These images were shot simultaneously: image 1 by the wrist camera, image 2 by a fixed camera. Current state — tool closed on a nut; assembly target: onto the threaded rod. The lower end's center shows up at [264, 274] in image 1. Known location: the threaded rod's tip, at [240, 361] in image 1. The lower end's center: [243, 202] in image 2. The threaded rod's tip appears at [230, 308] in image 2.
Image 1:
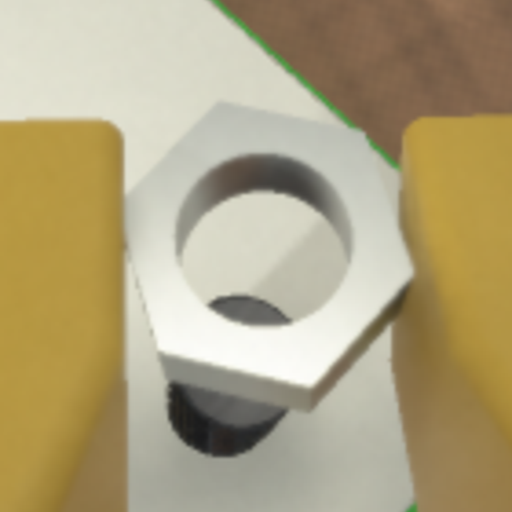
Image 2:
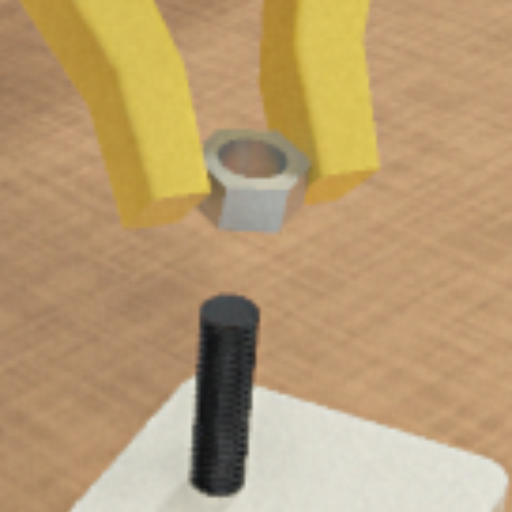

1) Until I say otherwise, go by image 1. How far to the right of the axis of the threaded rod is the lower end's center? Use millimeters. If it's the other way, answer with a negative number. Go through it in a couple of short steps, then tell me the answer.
Lower end at [264, 274], threaded rod at [240, 361]
Gap along the axis ≈ 22.6 mm
Pushed straight on, it lands at [245, 314]
Its miss has a component of 6.2 px to the right
Scale that way ≈ 13.61 px/mm
Offset = 6.2 / 13.61 = 0.5 mm
Answer: +0.5
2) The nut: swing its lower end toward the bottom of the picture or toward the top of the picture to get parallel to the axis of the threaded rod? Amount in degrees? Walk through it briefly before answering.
Lower end at [264, 274]
10 mm back along its center line: [263, 232]
If it were straight, that would be at [273, 251]
The difference has a component of 19.6 px toward the top of the picture
At about 16.79 px/mm, that's 19.6 / 16.79 = 1.2 mm
Its top leans asin(1.2 / 10) = 7° that way, so its lower end points toward the bottom of the picture
Answer: 7 degrees up
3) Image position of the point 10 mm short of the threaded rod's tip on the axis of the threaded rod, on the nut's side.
[247, 347]
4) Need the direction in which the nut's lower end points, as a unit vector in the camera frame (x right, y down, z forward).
[0.08, 0.44, 0.90]
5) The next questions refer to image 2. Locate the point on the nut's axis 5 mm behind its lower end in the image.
[248, 176]
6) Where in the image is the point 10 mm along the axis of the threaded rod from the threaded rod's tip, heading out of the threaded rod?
[233, 257]
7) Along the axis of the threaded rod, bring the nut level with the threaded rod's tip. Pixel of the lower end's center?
[234, 320]
